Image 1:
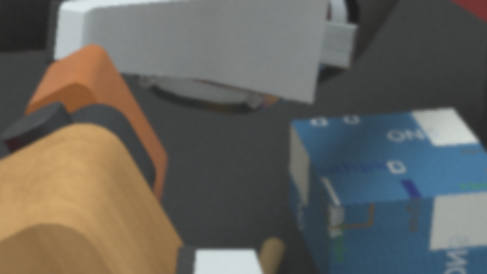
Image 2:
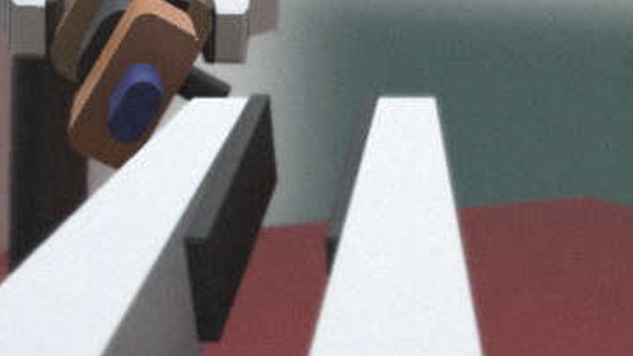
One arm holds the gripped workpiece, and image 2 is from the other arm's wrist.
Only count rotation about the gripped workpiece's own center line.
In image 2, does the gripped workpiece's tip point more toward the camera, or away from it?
toward

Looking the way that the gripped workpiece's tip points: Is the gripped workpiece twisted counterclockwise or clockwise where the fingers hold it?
counterclockwise

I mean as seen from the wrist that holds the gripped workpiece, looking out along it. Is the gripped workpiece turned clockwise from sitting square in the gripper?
no
